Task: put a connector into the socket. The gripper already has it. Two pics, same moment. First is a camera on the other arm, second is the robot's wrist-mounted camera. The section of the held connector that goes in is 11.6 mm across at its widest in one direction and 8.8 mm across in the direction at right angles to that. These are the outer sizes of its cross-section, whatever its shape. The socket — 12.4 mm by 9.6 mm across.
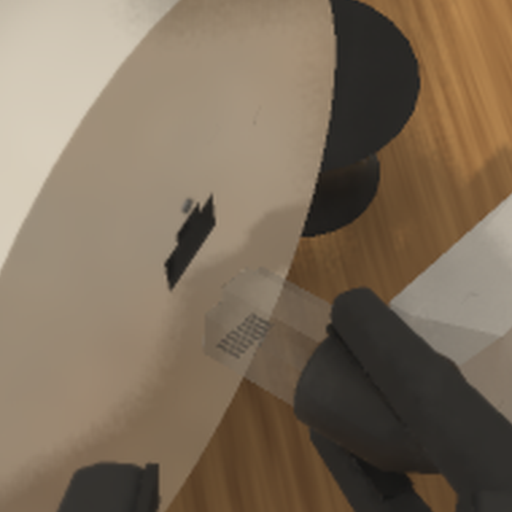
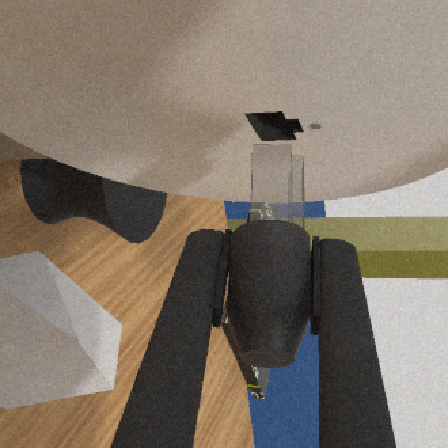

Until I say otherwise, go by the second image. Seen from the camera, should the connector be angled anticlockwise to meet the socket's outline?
Yes

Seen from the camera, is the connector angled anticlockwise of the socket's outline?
No

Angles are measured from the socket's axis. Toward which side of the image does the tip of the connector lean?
Left

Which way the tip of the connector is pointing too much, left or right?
It points too much to the left.

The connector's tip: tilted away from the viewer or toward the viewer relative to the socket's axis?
Away

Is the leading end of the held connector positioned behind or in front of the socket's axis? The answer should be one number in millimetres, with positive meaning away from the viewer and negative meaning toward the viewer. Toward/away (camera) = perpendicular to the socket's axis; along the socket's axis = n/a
-8

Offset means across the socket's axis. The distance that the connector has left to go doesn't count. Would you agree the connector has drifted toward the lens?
Yes
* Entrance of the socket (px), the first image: x=190, y=243
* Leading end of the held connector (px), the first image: x=232, y=308
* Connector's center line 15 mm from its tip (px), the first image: x=329, y=364
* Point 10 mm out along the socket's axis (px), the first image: x=257, y=272
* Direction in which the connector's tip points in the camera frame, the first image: [-0.81, -0.45, 0.37]
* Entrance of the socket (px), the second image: x=271, y=127
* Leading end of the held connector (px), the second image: x=271, y=161
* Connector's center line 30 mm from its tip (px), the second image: x=268, y=332
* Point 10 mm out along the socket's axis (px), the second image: x=267, y=175
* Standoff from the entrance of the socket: 11 mm
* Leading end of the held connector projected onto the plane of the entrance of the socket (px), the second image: x=275, y=107
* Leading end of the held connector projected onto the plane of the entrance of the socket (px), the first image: x=159, y=275

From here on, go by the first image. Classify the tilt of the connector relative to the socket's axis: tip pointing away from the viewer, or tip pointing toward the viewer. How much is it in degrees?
Away, 9°

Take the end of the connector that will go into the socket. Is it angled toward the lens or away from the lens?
Away from the lens
